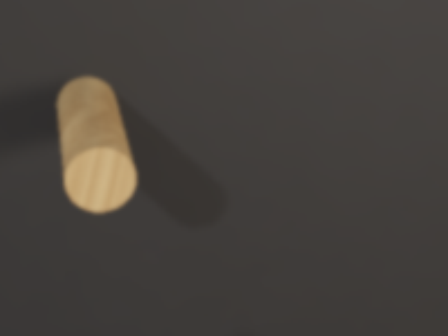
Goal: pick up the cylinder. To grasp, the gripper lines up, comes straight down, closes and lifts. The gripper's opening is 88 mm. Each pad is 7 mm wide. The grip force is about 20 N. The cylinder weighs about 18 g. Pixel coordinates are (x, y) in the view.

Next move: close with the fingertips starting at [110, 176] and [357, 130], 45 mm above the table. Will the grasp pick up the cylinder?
No
